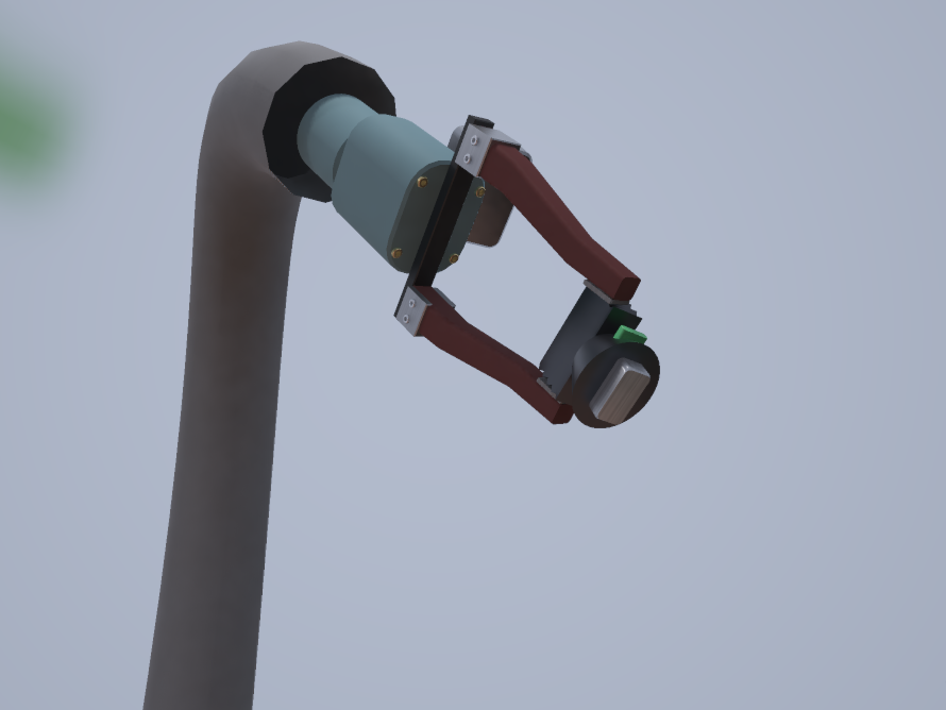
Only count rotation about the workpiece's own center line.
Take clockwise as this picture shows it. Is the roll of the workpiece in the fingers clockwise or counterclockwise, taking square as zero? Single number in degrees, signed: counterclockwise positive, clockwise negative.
-6
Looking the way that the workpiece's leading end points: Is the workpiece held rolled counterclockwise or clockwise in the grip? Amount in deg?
Counterclockwise, 6°
